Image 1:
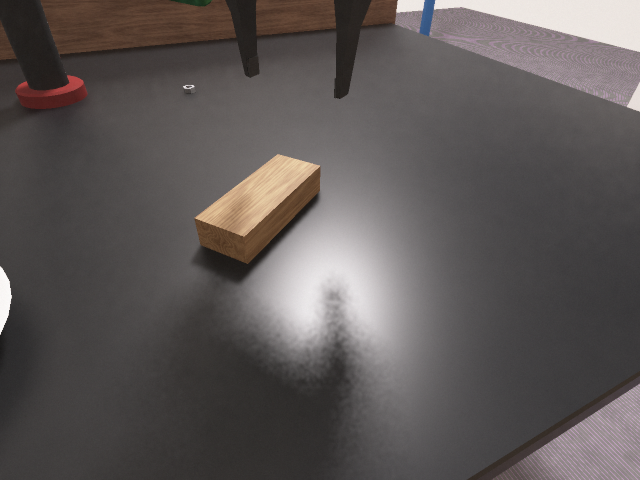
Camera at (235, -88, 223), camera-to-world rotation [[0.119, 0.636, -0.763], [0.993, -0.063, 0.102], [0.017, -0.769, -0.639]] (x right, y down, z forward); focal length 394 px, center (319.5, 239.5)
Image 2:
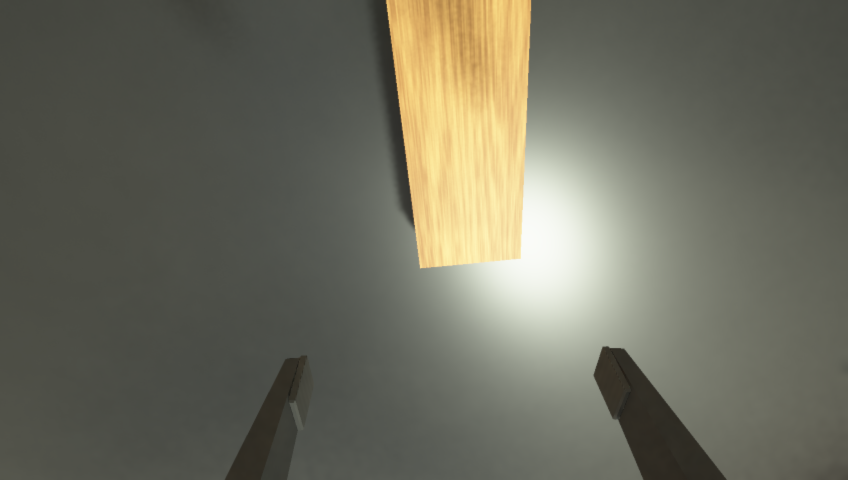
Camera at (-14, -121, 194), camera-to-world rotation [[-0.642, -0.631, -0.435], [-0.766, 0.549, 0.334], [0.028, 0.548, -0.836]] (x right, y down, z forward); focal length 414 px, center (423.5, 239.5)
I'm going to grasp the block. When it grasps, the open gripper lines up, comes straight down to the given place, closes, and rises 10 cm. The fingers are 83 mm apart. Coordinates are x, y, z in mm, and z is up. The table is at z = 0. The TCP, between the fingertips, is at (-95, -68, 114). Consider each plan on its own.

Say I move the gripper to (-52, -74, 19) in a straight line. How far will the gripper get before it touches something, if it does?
About 94 mm

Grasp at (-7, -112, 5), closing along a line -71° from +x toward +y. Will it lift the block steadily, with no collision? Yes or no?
No

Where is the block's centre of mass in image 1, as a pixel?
(264, 202)

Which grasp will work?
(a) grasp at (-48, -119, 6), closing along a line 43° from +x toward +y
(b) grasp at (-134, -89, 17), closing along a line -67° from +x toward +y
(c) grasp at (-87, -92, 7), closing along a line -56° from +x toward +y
(a)

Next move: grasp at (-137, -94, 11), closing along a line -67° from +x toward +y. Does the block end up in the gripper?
No

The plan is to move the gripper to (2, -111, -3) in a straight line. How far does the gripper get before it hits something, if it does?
About 115 mm

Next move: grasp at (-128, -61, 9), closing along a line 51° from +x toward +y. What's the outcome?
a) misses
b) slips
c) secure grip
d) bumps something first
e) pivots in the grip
c

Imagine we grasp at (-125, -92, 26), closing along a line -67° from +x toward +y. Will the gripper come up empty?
Yes

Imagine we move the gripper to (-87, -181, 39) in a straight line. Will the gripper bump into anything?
No.

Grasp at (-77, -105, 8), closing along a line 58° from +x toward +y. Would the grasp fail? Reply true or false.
false
